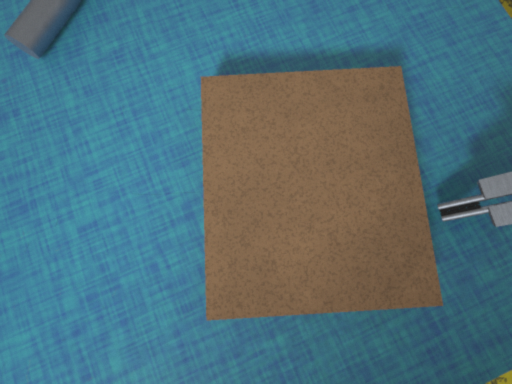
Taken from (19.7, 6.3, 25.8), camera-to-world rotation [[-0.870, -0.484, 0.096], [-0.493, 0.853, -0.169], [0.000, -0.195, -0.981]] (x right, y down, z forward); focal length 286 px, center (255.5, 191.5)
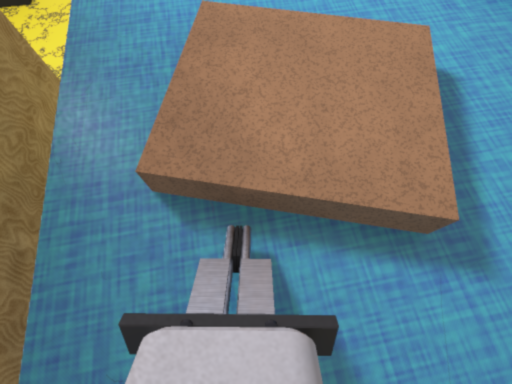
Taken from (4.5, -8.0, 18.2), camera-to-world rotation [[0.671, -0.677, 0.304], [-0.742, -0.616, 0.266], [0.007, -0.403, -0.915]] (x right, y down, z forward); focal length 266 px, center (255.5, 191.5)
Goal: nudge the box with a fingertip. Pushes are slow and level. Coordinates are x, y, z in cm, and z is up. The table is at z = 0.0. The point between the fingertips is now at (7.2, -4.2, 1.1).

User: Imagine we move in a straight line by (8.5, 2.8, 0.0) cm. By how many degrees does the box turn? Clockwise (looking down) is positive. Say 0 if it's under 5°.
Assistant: 0
